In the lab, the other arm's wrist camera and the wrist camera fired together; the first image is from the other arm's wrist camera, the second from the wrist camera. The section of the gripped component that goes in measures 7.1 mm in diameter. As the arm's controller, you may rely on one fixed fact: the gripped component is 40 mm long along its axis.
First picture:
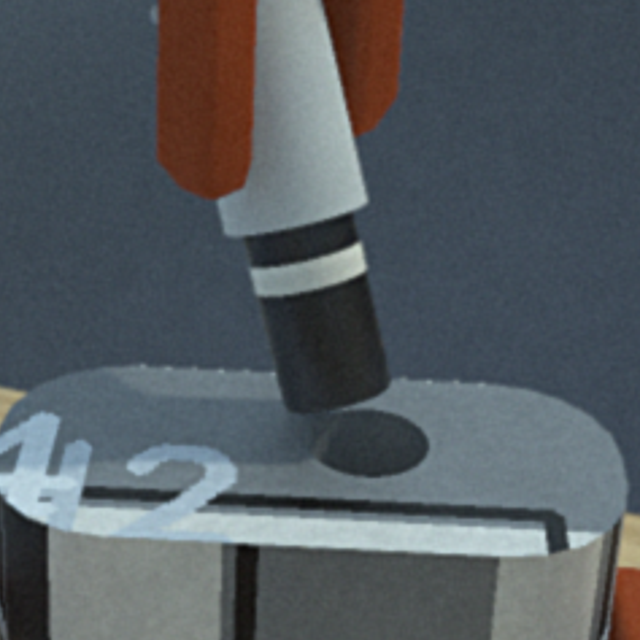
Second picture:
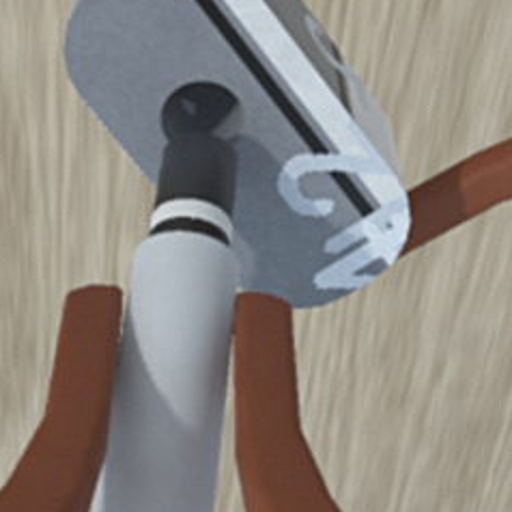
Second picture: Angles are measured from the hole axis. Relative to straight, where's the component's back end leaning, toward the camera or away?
It's leaning away from the camera.

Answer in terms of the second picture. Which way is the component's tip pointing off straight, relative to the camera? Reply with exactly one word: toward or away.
toward

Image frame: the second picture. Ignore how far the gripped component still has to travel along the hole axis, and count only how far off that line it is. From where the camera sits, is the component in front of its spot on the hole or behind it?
behind

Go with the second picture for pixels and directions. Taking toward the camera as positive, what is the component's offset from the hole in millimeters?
-2.6 mm

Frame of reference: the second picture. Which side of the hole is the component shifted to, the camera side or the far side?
The far side, 2.6 mm.

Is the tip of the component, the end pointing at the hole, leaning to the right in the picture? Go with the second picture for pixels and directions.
Yes

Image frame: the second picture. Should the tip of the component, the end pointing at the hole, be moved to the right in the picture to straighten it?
No
